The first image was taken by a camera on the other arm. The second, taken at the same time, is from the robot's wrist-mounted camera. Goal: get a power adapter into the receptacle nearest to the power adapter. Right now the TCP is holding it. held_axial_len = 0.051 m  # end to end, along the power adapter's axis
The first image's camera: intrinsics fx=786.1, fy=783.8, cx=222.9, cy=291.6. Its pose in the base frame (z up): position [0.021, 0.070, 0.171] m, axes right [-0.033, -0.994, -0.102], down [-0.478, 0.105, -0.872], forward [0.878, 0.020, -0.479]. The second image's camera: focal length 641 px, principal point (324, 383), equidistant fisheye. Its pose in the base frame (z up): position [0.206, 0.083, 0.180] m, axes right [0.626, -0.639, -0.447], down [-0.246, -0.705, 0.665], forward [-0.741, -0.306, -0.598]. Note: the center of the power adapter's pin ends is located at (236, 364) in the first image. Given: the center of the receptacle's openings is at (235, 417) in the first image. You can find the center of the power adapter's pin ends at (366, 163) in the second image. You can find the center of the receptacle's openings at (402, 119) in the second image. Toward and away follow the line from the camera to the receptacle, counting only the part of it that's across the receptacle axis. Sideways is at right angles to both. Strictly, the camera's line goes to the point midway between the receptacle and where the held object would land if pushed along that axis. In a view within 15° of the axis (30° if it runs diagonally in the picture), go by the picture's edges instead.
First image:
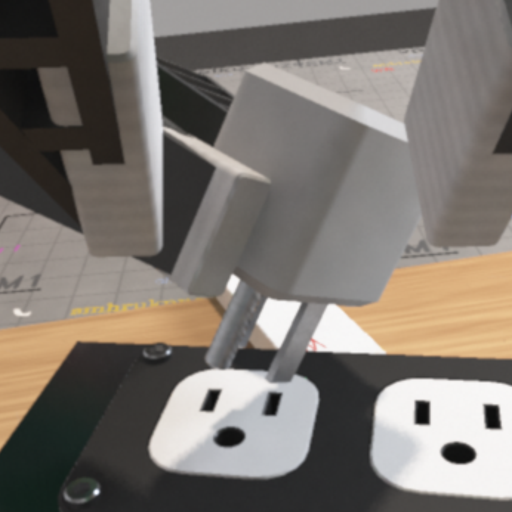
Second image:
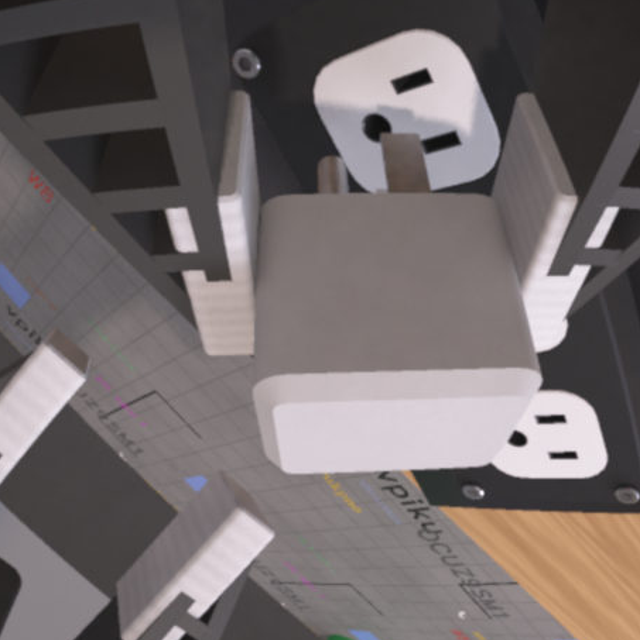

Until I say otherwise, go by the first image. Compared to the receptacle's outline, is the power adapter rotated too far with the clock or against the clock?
with
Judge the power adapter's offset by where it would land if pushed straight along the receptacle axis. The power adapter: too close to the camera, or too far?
Too close
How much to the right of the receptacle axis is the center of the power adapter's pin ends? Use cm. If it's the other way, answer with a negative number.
0.1
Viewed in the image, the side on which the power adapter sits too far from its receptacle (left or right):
Right
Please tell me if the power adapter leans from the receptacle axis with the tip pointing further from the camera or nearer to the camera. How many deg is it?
11° nearer
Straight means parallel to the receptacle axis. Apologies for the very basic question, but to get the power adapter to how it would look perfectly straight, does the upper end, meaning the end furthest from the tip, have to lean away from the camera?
No
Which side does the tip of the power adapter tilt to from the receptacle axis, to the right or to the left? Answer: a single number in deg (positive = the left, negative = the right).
29
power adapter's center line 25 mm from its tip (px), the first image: (292, 243)
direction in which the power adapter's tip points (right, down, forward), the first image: [-0.39, 0.88, 0.27]
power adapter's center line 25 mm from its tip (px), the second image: (379, 276)
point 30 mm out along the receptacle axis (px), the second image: (331, 191)
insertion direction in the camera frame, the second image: [0.45, -0.67, 0.60]
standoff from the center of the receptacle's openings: 1.4 cm
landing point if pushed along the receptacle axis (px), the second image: (397, 132)
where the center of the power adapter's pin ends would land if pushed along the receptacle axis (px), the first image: (243, 425)
